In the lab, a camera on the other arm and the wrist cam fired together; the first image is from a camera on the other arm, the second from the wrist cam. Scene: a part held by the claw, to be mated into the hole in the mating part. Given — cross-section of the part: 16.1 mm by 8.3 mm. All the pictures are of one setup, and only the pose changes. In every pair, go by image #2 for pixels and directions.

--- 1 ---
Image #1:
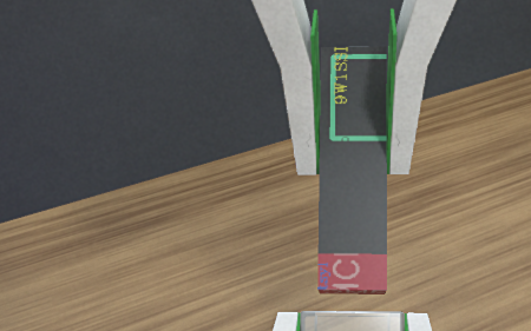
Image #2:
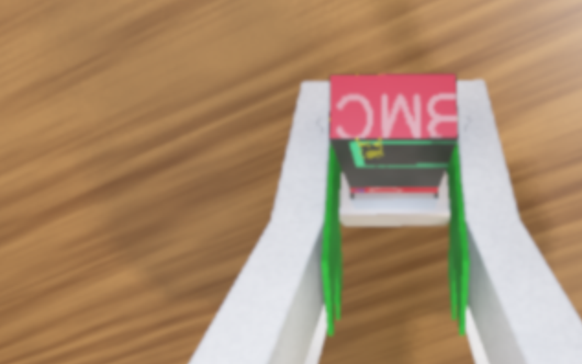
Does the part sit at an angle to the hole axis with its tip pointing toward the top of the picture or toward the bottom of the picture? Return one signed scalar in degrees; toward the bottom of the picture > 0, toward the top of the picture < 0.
0.0
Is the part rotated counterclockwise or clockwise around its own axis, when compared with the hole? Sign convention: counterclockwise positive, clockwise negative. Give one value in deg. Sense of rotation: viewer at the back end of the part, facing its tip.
0.0
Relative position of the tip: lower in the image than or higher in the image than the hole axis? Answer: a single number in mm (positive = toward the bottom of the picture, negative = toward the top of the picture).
0.0
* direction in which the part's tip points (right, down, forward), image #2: [0.05, 0.28, 0.96]

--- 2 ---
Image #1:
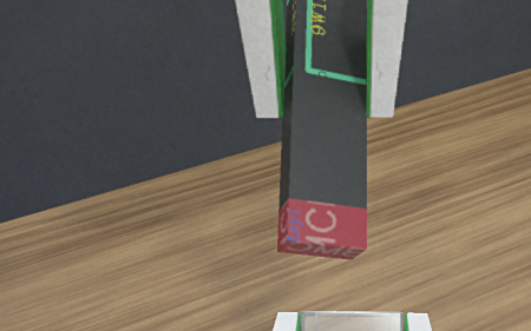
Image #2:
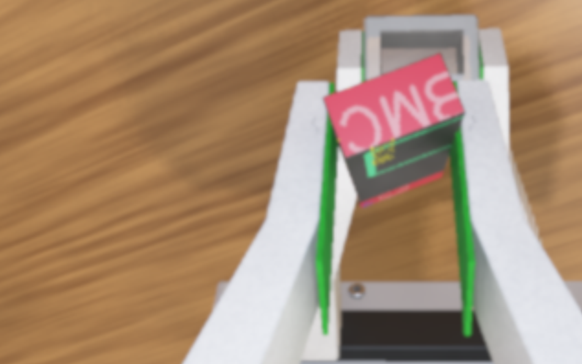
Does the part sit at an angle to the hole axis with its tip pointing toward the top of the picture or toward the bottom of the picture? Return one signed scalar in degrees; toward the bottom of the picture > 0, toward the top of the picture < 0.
5.3
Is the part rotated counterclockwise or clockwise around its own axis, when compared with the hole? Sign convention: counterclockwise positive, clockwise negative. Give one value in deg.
20.6
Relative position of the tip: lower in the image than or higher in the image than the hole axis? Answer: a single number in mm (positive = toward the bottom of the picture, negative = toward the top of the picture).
24.8
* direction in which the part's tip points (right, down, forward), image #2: [0.04, 0.29, 0.96]

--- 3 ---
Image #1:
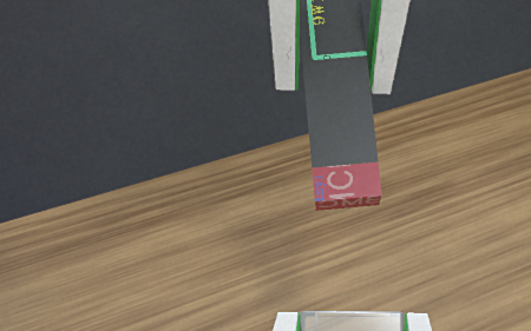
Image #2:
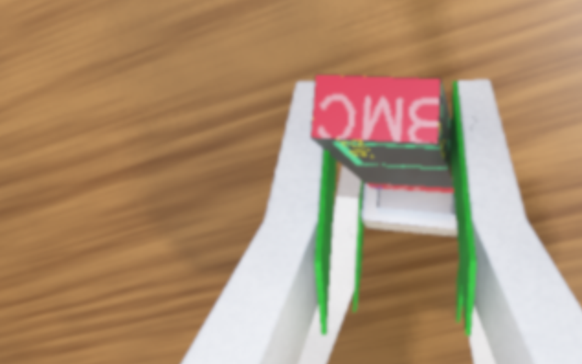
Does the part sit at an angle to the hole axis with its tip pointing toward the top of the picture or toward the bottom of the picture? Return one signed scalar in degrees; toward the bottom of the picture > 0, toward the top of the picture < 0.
0.5
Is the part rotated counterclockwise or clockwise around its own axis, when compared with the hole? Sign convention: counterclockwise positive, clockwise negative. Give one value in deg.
1.6
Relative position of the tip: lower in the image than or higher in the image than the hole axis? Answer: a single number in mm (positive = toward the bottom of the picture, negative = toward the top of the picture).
-1.2
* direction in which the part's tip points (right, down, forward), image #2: [0.15, 0.27, 0.95]

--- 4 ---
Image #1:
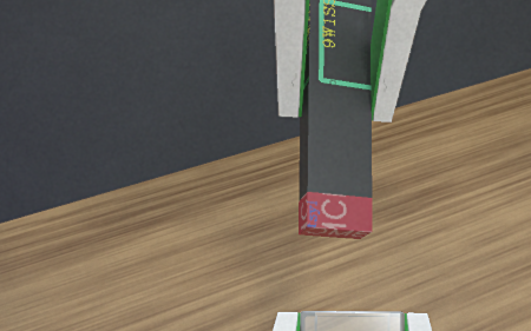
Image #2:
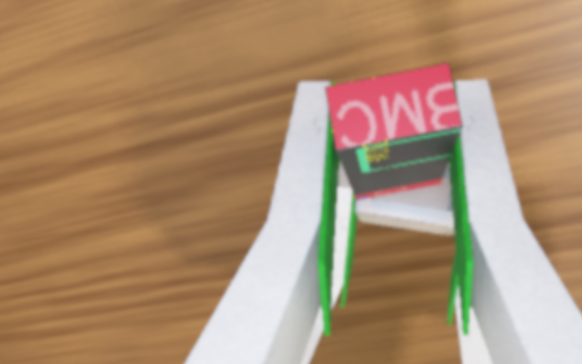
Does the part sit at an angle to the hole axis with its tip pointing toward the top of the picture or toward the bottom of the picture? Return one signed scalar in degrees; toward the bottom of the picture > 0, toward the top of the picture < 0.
0.5
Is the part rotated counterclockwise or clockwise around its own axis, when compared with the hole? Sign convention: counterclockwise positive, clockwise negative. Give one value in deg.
19.4
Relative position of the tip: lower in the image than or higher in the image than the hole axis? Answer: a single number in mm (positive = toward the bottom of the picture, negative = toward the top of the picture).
-0.1
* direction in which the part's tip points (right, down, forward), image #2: [0.05, 0.28, 0.96]

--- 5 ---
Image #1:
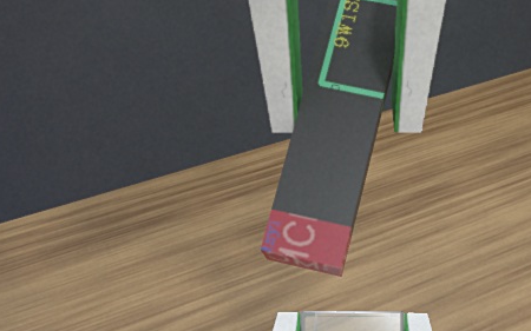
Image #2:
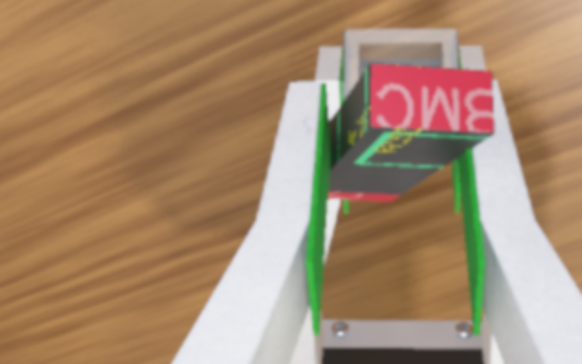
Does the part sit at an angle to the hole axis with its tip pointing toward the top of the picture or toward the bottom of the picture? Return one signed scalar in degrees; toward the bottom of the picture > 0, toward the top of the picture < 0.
2.3
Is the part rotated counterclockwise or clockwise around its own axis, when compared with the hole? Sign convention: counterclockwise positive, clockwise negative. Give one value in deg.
-0.6
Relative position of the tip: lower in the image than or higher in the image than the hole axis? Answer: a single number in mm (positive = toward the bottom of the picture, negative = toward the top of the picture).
23.8
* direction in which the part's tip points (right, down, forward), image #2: [-0.18, 0.31, 0.93]
